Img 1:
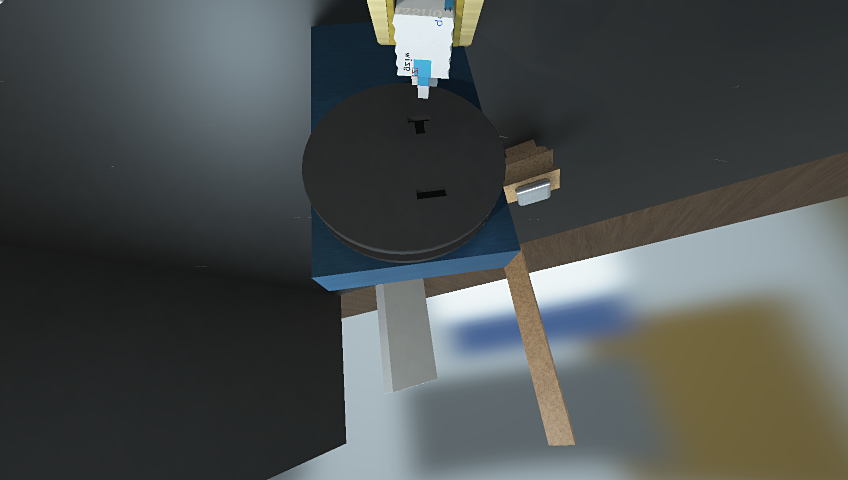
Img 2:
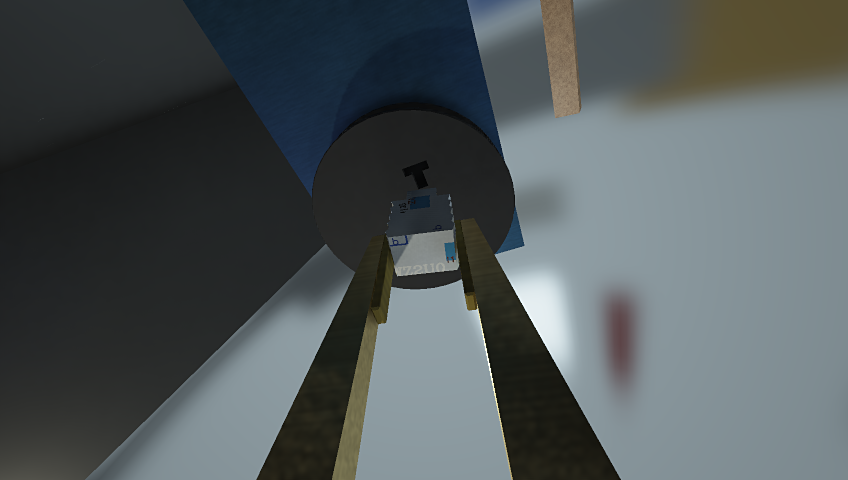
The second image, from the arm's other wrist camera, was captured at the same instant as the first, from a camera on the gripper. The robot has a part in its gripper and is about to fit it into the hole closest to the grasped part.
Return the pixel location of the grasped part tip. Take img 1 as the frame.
(424, 89)
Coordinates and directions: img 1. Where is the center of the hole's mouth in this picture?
(419, 124)
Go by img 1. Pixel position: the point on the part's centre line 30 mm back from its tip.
(425, 7)
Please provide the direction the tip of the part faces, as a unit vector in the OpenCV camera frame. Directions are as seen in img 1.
[-0.01, 0.37, 0.93]
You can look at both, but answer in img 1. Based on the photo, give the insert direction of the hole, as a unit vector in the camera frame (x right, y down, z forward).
[-0.01, 0.37, 0.93]
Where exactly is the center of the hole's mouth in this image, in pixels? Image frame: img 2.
(418, 176)
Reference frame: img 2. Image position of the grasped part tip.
(423, 201)
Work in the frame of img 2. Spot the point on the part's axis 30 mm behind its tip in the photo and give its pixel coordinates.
(423, 250)
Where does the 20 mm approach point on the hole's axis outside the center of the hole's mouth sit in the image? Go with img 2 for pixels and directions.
(417, 197)
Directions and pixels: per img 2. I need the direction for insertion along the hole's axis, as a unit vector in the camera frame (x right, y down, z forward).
[0.00, -0.56, 0.83]
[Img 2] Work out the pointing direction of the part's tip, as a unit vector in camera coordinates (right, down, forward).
[0.00, -0.56, 0.83]
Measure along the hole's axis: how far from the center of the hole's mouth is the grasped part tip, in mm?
21.2 mm
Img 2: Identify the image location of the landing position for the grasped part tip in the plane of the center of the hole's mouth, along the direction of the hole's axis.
(423, 178)
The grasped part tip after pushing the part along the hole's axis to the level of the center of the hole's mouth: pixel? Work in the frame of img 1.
(423, 127)
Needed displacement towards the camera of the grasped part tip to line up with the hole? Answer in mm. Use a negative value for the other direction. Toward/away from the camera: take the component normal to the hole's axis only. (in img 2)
1.1
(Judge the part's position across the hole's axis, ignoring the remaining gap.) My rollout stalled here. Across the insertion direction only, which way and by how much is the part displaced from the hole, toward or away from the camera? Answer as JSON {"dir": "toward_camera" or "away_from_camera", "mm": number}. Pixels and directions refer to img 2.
{"dir": "away_from_camera", "mm": 1.1}
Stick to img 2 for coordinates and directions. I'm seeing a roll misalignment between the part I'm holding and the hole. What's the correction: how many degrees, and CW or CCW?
13° CCW
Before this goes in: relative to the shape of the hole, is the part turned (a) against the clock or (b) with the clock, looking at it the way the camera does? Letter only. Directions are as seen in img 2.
b
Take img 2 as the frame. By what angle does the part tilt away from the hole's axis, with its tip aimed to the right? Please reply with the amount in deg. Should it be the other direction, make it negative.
0
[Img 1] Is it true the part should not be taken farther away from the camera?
No
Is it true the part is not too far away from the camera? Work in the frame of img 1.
Yes
